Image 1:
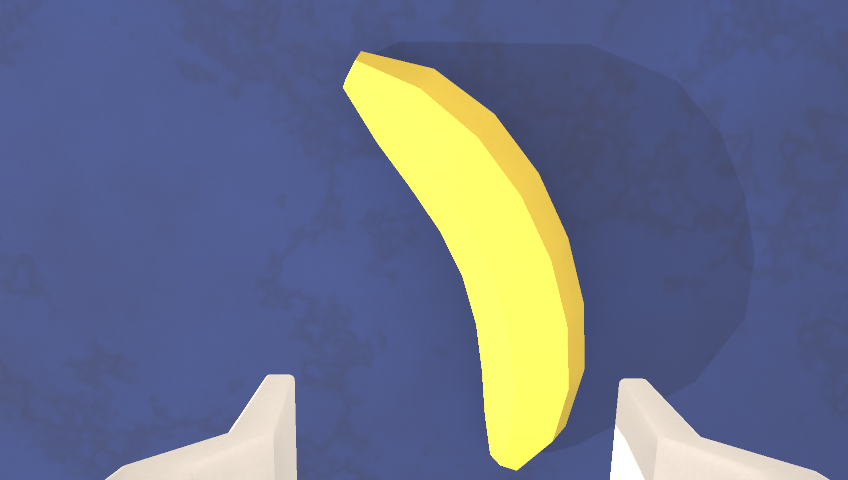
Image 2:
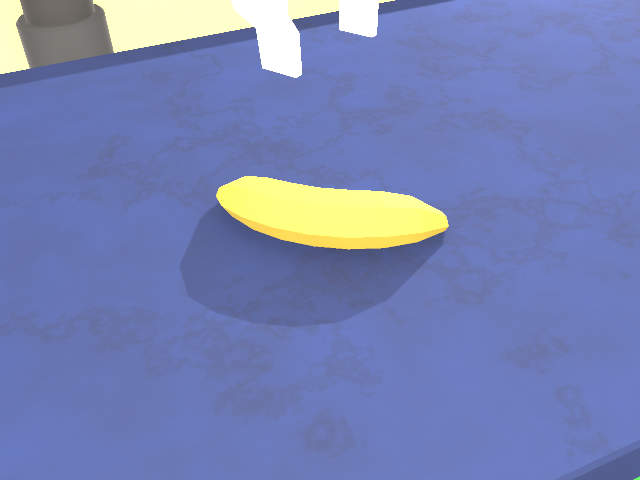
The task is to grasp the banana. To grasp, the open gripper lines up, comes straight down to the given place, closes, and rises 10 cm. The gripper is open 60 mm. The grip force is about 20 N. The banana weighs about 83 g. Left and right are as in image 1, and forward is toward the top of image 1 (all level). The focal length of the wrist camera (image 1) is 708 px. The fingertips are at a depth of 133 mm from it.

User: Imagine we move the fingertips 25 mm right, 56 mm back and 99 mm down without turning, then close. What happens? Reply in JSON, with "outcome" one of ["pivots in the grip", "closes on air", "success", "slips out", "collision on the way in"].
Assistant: {"outcome": "success"}

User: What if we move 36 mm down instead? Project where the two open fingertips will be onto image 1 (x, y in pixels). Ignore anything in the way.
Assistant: (319, 355) and (571, 359)

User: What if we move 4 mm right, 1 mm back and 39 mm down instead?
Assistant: (336, 353) and (583, 356)

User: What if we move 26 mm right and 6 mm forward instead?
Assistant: (433, 402) and (751, 406)

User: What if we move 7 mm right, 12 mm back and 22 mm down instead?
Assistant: (345, 429) and (614, 432)

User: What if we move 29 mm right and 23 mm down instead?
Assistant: (445, 378) and (716, 381)

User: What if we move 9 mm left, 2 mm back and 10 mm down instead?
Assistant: (261, 418) and (558, 421)
